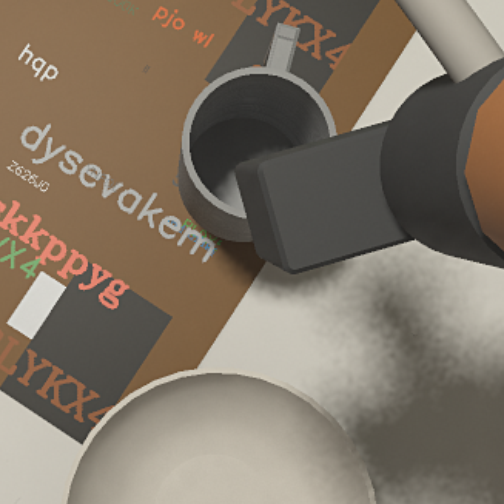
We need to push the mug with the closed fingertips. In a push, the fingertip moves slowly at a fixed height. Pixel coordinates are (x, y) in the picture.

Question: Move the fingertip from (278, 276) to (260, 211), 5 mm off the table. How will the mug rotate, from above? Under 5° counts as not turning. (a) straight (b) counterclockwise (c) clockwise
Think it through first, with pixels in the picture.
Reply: In the picture, it goes mostly up.
The center of mass is at (252, 152). Projected to the push's height, it's at (246, 165).
The push's line passes through the center of mass.
Pushing up, through the center of mass, slides it with almost no turn.
Answer: a
